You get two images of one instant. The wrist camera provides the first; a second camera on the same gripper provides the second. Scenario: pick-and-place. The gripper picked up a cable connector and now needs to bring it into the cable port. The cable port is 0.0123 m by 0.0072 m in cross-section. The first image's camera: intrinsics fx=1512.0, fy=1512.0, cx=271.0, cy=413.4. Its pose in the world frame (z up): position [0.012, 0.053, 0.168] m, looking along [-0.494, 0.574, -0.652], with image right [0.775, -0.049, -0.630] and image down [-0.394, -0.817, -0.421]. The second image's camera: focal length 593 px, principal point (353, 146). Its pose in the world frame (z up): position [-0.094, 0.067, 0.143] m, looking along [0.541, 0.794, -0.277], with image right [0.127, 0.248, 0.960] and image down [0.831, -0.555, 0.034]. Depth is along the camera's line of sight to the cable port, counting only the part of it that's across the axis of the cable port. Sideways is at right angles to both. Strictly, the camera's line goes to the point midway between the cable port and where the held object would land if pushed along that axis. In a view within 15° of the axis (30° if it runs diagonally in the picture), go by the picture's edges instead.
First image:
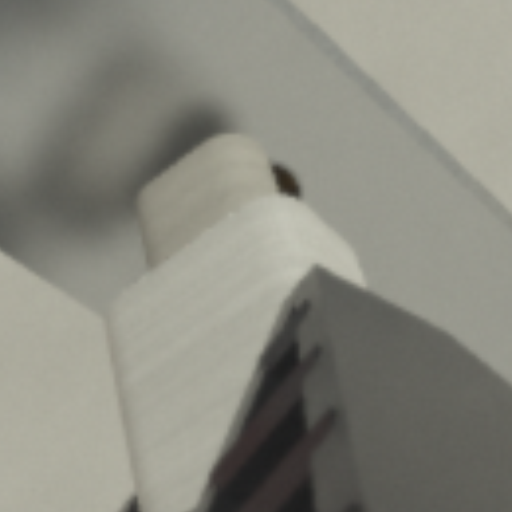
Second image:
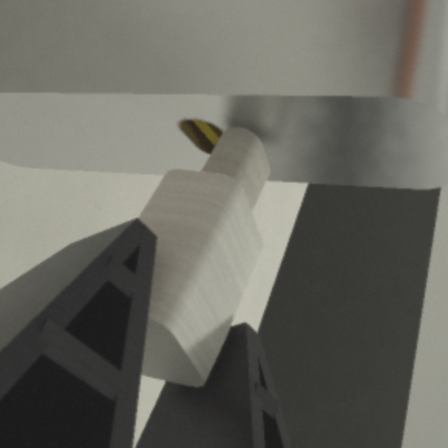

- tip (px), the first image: (200, 184)
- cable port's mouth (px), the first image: (239, 227)
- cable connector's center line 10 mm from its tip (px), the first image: (224, 270)
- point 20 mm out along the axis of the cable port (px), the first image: (344, 351)
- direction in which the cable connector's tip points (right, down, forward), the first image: [-0.20, -0.74, 0.64]
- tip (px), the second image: (247, 153)
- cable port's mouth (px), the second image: (209, 139)
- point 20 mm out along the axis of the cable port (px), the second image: (171, 257)
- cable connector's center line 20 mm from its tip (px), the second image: (194, 256)
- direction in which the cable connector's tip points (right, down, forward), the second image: [0.24, -0.70, 0.68]
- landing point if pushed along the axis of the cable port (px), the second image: (250, 143)
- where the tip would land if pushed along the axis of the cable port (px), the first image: (192, 175)
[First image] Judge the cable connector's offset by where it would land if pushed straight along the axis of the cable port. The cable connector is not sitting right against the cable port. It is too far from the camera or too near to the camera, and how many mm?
Too near to the camera, by 6.9 mm.
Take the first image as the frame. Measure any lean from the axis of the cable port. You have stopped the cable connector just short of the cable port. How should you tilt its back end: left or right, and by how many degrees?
Right, 16°
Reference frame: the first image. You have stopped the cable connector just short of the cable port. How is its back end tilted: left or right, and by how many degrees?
Left, 16°
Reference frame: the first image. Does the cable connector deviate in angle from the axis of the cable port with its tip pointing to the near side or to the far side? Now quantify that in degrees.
near side, 4°
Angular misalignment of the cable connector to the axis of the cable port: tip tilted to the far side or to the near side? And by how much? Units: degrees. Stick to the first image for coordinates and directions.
near side, 4°
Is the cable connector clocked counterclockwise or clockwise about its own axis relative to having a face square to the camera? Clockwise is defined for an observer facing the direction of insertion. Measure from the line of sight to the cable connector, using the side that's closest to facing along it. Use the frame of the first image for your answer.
counterclockwise
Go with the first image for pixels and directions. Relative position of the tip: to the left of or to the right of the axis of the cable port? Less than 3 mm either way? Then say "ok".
ok
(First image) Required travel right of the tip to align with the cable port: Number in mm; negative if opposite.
0.2
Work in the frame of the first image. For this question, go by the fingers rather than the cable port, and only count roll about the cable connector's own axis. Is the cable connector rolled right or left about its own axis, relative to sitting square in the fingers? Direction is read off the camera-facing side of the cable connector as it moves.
right
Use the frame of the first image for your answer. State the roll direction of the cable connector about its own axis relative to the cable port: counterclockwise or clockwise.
clockwise
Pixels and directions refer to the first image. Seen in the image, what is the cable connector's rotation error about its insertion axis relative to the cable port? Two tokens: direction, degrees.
clockwise 3
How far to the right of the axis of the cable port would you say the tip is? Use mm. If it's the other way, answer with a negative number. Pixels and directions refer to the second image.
6.4
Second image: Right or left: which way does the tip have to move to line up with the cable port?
left
